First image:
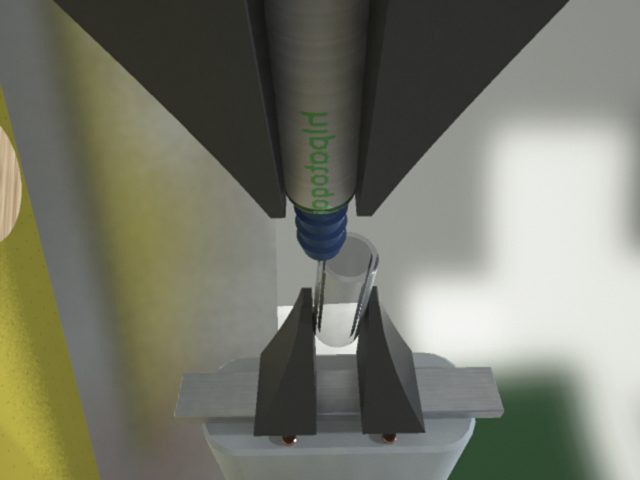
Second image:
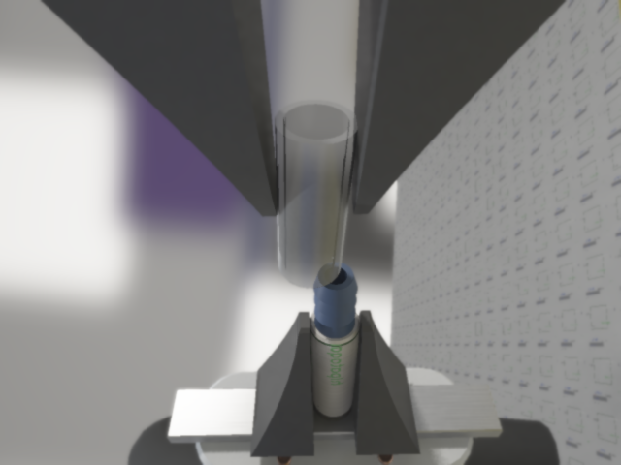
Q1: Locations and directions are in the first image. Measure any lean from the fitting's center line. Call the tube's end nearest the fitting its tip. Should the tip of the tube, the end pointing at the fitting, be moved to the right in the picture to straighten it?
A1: No

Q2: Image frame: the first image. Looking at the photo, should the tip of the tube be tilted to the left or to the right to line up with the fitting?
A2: To the left.

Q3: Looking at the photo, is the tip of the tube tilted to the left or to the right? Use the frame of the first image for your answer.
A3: To the right.

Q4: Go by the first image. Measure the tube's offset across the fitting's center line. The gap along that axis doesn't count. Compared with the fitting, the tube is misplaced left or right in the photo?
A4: Right
